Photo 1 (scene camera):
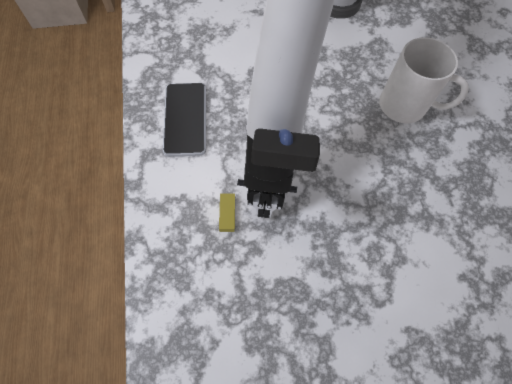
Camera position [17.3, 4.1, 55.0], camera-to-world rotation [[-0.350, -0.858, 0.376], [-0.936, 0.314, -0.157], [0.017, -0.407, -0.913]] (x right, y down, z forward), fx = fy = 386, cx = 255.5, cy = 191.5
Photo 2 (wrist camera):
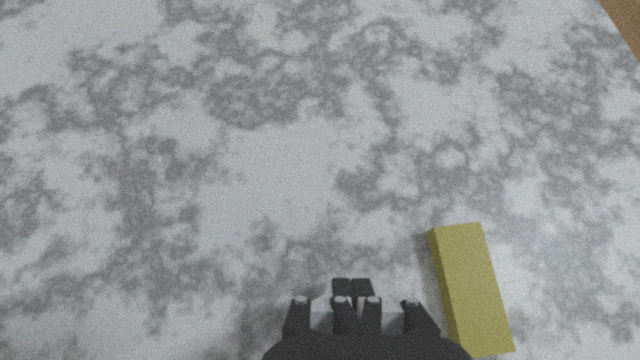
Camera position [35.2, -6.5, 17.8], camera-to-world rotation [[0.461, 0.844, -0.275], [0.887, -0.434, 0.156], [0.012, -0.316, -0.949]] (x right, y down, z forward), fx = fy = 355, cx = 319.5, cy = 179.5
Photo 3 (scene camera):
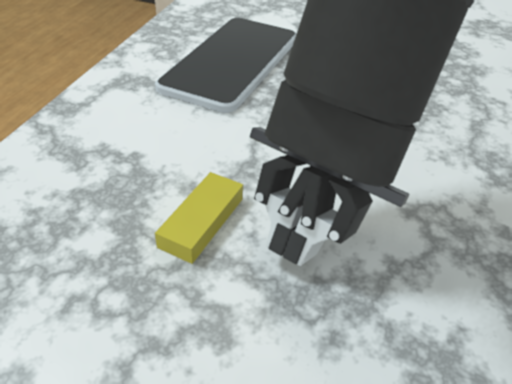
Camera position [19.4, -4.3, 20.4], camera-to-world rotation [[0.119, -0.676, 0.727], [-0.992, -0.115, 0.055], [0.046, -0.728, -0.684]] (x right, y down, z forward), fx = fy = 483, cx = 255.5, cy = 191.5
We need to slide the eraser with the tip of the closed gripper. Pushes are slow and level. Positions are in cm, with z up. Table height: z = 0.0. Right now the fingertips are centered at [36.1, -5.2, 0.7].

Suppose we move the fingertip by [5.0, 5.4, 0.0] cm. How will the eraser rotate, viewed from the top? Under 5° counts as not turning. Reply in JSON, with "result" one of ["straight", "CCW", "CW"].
{"result": "CCW"}
